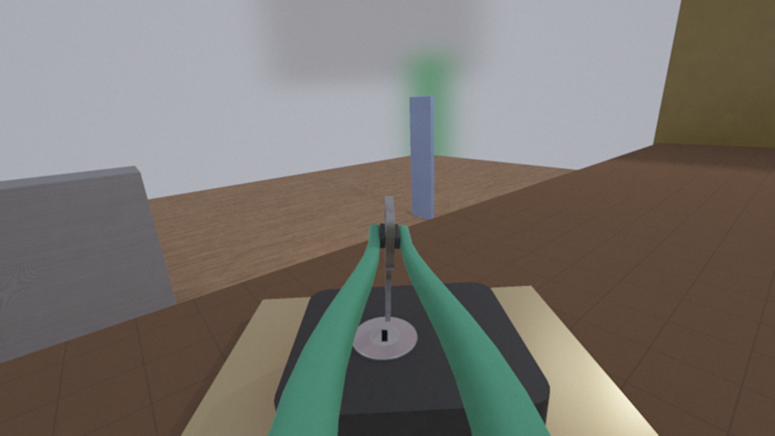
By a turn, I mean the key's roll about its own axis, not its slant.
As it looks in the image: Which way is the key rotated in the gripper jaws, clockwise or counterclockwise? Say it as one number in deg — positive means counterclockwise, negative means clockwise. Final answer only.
0
